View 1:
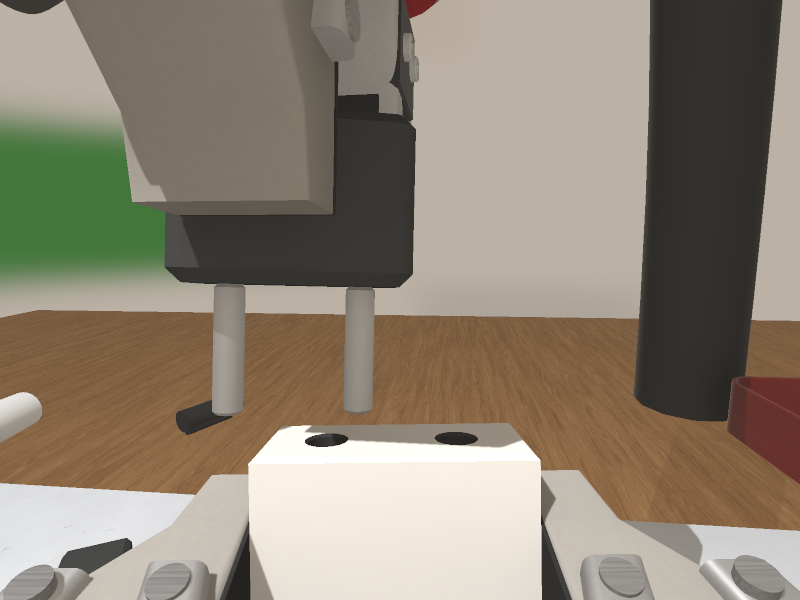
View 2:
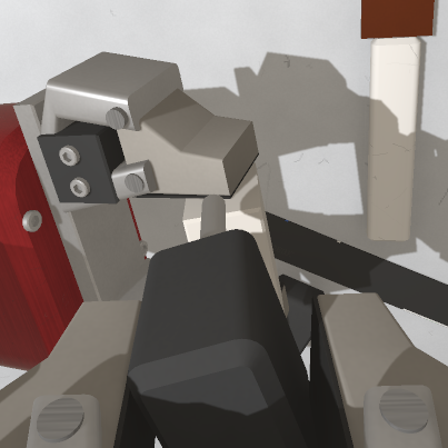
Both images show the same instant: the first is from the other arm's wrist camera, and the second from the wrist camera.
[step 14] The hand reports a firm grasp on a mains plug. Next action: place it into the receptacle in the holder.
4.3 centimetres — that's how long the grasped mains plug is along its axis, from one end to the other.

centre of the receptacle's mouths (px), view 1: (391,439)
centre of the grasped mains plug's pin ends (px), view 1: (294,412)
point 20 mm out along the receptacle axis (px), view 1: (389,302)
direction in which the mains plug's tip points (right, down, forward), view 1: [-0.02, 1.00, 0.01]
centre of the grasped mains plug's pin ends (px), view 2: (230,242)
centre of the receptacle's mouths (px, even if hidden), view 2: (237,290)
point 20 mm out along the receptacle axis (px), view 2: (240,367)
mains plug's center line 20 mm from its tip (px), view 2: (232,319)
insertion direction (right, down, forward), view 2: [0.01, -0.35, 0.94]
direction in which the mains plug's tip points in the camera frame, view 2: [0.00, -0.38, 0.93]
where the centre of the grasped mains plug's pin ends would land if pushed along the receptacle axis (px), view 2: (230,231)
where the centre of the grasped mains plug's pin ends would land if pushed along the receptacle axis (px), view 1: (294,437)
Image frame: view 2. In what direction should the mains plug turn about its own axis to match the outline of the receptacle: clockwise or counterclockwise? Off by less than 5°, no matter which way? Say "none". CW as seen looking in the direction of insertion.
clockwise
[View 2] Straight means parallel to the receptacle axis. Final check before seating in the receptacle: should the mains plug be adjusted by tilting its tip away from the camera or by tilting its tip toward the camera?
It should be adjusted by tilting its tip 2° away from the camera.
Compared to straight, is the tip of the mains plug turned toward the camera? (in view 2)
Yes
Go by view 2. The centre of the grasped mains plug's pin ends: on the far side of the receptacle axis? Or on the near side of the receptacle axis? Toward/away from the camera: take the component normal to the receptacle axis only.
near side
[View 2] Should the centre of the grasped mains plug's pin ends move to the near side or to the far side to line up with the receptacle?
far side
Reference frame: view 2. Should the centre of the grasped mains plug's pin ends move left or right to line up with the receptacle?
right
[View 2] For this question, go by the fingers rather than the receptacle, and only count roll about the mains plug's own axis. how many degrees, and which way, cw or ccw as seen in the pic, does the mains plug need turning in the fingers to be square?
17° cw
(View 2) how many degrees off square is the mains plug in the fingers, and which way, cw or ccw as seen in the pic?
17° ccw
